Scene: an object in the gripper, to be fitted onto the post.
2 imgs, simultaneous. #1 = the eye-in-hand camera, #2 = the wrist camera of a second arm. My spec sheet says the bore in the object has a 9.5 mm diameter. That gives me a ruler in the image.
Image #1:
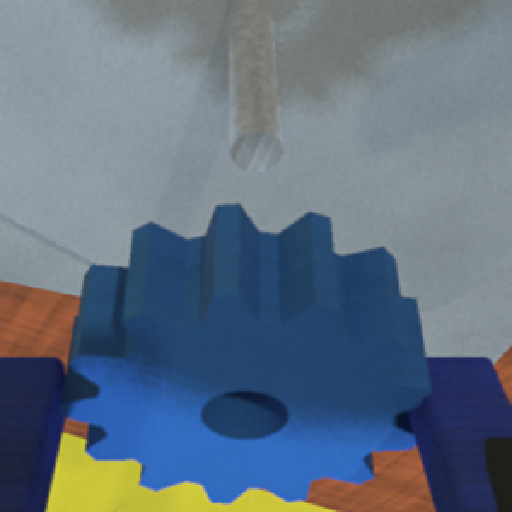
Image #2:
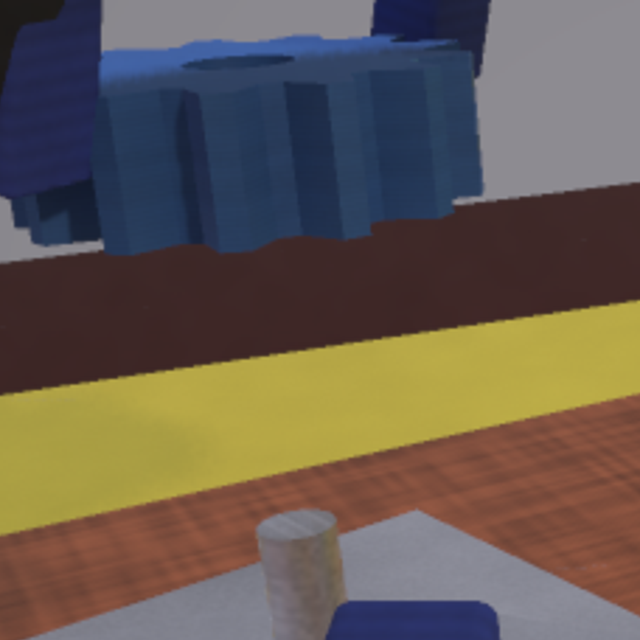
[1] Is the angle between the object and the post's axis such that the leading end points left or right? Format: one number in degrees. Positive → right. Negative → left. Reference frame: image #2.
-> -1
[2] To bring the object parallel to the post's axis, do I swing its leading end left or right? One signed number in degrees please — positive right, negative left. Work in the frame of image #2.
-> 1
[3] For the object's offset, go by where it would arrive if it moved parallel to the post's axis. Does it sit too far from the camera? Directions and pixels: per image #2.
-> Yes.
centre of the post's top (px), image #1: (256, 152)
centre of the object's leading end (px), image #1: (245, 326)
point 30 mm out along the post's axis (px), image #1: (265, 322)
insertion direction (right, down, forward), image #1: [0.00, -0.74, 0.67]
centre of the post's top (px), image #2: (296, 524)
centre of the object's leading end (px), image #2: (256, 203)
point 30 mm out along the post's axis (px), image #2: (248, 205)
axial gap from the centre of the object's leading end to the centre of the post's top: 29 mm
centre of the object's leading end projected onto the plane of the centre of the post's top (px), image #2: (301, 513)
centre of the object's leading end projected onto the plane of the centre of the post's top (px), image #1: (239, 160)
